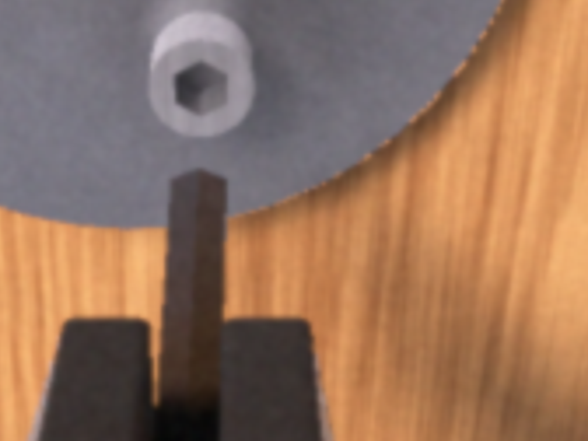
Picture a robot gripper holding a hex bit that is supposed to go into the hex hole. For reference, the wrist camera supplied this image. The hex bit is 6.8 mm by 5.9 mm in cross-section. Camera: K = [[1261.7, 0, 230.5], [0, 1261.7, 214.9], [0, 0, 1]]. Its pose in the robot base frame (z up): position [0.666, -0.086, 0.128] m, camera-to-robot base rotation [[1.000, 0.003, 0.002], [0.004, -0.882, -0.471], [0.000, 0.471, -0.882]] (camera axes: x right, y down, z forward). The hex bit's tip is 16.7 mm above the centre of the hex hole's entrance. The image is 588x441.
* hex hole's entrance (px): [200, 89]
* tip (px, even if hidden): [199, 187]
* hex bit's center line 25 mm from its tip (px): [189, 389]
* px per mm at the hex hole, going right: 8.8
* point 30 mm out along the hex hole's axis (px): [194, 212]
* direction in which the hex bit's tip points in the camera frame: [0.02, -0.75, 0.66]
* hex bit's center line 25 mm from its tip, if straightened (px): [193, 317]
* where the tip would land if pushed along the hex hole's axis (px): [202, 122]

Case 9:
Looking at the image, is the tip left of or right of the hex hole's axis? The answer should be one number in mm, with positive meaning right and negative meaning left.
0.4

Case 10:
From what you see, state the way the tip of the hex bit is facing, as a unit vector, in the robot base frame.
[0.02, 0.35, -0.94]

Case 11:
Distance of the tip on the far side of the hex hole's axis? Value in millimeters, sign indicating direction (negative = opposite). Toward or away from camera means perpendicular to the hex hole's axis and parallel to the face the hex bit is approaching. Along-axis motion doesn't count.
4.1

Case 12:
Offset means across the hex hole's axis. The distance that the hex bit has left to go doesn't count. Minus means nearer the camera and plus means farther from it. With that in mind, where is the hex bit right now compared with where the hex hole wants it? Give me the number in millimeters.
+4.1 mm

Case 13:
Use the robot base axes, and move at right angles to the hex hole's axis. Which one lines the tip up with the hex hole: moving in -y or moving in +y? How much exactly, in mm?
+y, 4.1 mm

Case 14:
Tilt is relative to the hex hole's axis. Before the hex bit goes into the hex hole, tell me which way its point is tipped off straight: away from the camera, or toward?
Toward

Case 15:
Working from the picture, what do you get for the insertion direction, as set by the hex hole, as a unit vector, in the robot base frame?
[0.00, 0.00, -1.00]
